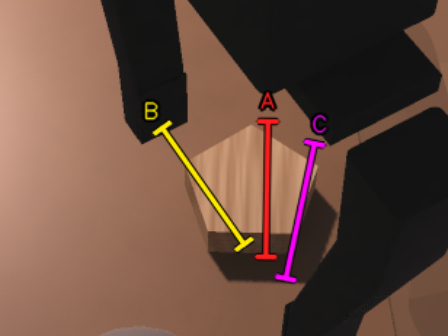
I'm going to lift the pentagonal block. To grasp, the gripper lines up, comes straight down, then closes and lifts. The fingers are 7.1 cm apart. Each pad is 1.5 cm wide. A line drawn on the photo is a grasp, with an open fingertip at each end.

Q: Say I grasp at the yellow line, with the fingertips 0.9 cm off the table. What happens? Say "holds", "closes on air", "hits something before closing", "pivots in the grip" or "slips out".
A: hits something before closing
